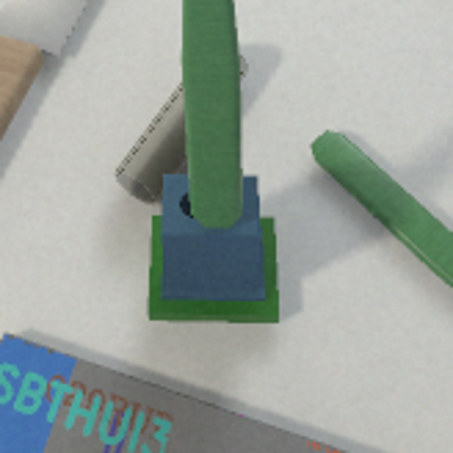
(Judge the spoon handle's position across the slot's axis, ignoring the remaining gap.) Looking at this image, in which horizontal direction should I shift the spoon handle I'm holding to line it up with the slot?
To the left.
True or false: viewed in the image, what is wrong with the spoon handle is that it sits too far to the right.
True
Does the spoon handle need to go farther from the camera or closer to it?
Farther from the camera, by 5 mm.
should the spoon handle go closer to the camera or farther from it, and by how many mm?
farther from the camera, 5 mm
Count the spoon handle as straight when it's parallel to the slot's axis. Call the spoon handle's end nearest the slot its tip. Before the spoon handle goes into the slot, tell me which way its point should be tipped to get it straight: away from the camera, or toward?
Away
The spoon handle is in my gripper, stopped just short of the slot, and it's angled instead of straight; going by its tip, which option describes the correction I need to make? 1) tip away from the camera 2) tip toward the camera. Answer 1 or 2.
1
